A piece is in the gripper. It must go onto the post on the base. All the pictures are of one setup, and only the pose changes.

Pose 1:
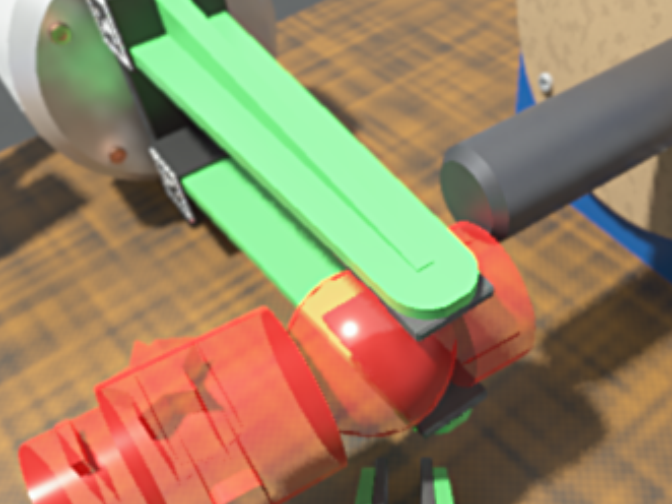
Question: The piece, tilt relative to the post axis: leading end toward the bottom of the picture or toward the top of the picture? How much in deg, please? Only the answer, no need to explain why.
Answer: Down, 3 degrees
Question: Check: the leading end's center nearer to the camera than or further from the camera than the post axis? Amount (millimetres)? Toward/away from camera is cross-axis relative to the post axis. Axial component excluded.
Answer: Further, 6 mm
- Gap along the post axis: 1 mm

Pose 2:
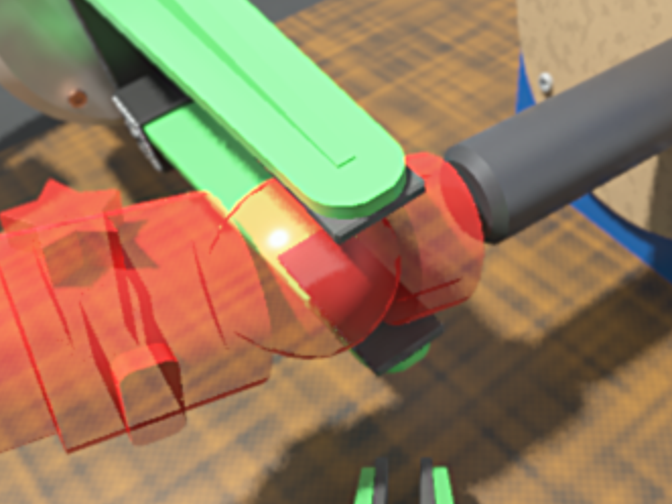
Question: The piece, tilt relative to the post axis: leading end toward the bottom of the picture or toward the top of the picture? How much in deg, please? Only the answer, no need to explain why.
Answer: Down, 10 degrees
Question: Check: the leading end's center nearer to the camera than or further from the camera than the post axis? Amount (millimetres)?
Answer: Further, 3 mm
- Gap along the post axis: 6 mm

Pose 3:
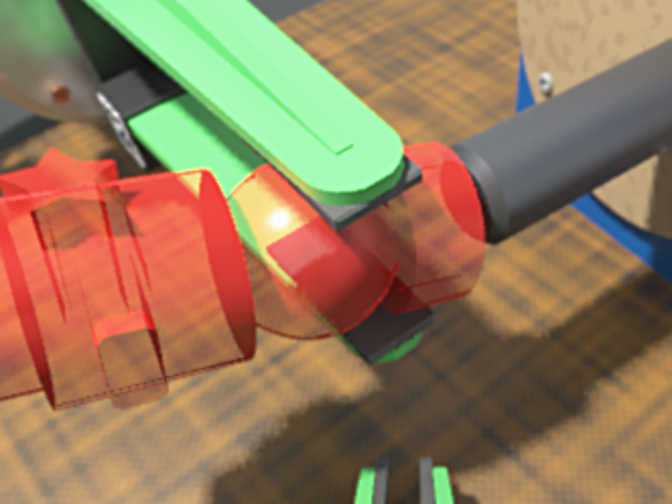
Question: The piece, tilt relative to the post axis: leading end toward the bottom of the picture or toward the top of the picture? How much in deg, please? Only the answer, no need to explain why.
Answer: Down, 15 degrees
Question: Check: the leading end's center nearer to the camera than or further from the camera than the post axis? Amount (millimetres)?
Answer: Further, 2 mm
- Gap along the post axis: 5 mm

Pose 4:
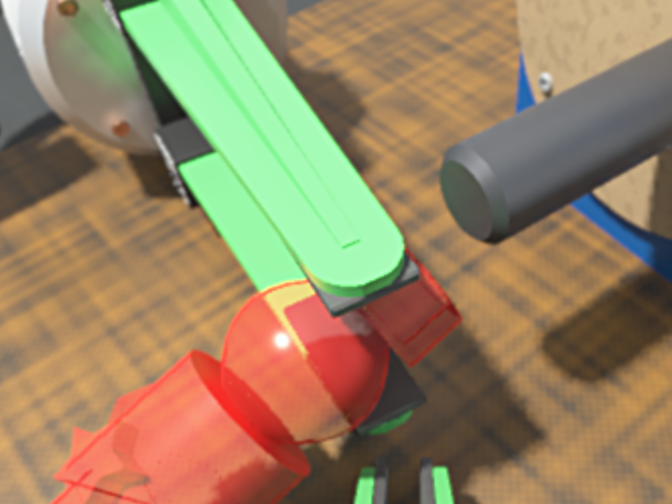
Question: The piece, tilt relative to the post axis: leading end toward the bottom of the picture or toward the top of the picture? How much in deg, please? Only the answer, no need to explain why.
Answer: Up, 14 degrees
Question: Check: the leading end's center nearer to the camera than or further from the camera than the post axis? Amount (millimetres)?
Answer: Further, 6 mm
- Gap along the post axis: 12 mm

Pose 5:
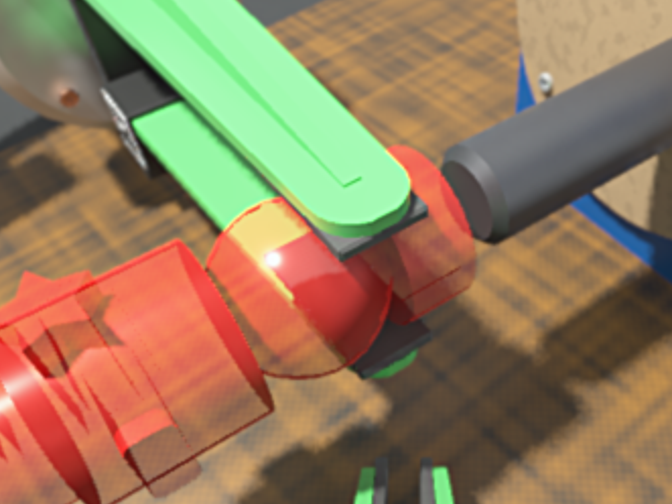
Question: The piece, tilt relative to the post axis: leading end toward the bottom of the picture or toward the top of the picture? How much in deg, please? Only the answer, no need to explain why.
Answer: 0 degrees
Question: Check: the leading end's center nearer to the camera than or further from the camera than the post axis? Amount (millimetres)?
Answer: 0 mm
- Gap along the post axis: 8 mm

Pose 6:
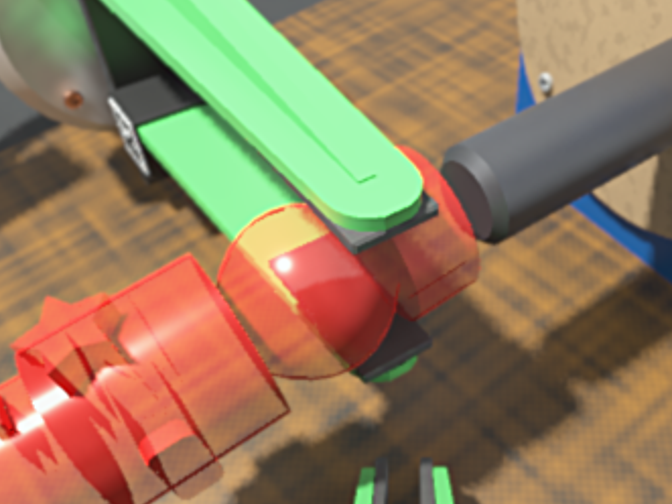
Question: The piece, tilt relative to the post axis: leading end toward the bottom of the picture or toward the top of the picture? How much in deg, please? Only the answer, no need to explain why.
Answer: Up, 3 degrees
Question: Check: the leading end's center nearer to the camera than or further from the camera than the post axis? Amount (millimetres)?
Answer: Further, 2 mm
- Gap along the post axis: 6 mm

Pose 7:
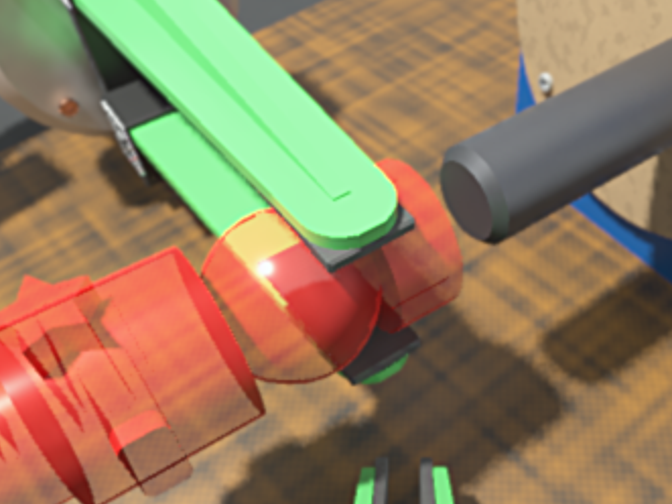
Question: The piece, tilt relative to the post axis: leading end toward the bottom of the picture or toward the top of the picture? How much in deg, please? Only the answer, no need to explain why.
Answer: Down, 1 degree
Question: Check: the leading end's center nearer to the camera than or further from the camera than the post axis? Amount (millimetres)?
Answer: Further, 4 mm
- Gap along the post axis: 9 mm

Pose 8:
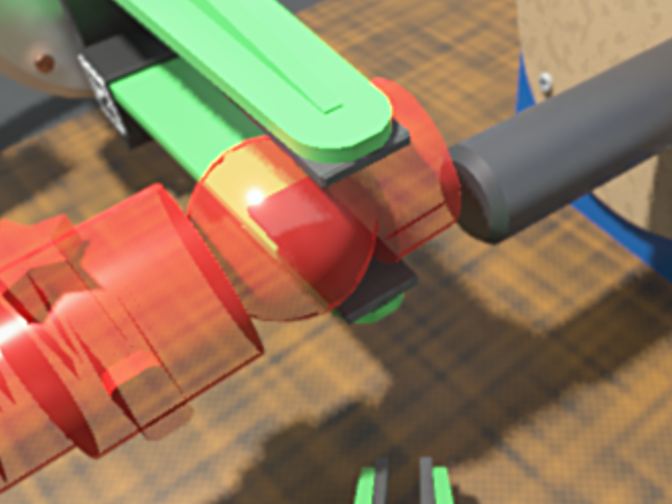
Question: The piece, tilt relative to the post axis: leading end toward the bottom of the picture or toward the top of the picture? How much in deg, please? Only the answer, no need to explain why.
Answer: Up, 4 degrees
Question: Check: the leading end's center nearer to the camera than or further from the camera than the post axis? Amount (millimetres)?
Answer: Nearer, 1 mm
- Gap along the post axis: 6 mm
